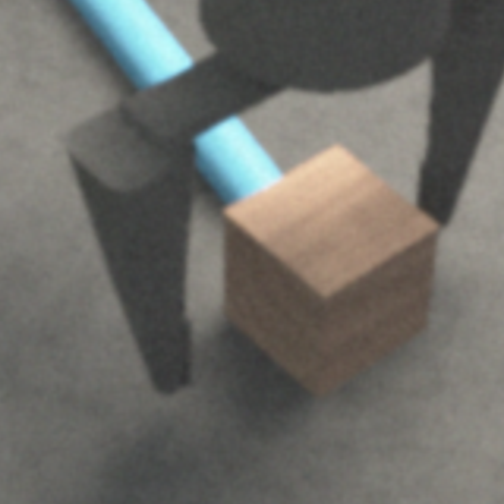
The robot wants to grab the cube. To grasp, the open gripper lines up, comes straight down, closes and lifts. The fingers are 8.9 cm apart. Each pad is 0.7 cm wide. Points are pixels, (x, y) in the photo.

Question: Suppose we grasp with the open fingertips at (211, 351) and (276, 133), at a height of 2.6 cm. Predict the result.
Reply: It slips out as the fingers close.
